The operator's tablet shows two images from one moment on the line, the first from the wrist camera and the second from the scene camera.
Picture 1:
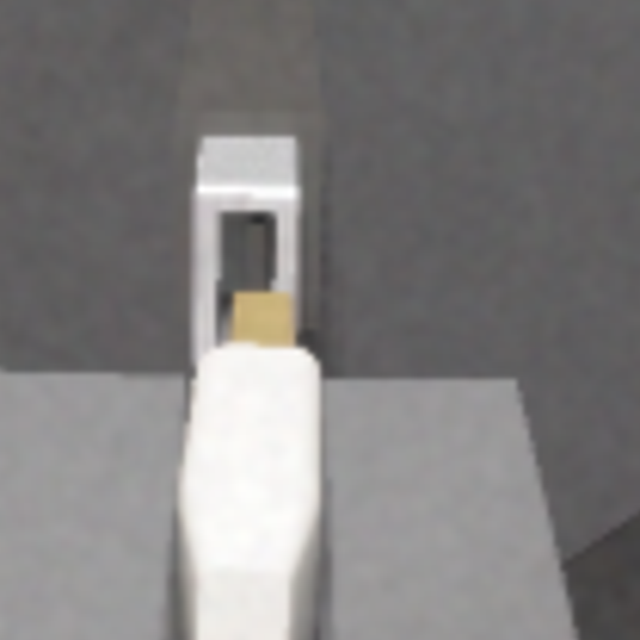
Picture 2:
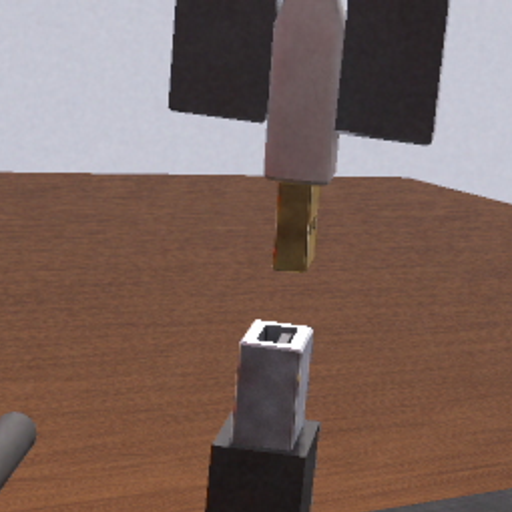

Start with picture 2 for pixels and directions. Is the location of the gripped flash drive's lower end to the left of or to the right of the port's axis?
right

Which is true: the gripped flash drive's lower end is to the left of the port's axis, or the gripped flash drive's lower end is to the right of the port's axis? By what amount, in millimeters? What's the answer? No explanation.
1.2 mm right

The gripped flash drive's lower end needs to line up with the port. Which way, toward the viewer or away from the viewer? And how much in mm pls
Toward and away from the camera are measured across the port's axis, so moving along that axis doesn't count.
2.6 mm away

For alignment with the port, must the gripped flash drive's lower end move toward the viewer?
no
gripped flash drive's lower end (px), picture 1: [262, 362]
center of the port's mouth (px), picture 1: [246, 282]
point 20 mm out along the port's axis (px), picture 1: [242, 384]
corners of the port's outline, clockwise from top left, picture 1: [217, 211], [276, 212], [273, 351], [216, 350]
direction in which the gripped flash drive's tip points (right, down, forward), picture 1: [0.10, -0.31, 0.95]
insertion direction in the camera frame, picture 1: [0.07, -0.30, 0.95]
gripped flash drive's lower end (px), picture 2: [293, 264]
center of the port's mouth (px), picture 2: [277, 334]
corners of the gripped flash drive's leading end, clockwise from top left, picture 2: [282, 255], [313, 259], [305, 274], [271, 270]
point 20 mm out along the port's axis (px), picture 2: [291, 191]
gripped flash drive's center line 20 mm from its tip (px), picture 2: [304, 117]
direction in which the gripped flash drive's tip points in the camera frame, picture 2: [-0.11, 0.94, 0.31]
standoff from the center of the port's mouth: 10.5 mm
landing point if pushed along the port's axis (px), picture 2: [285, 338]
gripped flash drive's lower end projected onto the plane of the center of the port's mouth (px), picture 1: [262, 310]
